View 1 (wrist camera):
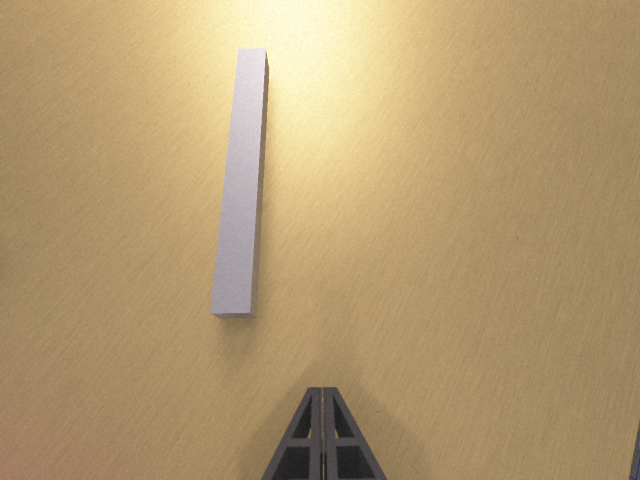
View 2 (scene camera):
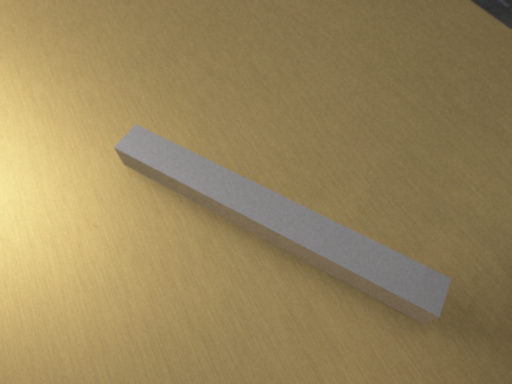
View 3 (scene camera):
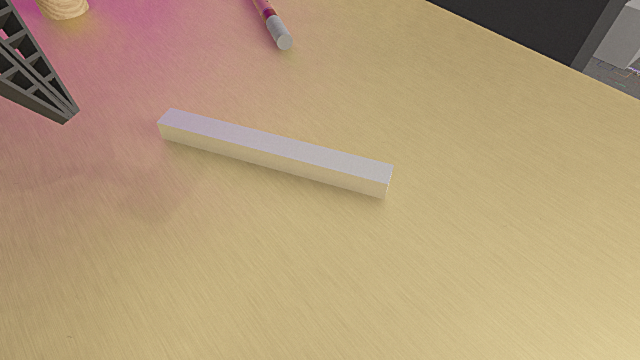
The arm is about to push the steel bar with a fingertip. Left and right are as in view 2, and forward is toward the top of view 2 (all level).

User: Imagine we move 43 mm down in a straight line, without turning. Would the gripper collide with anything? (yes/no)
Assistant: yes
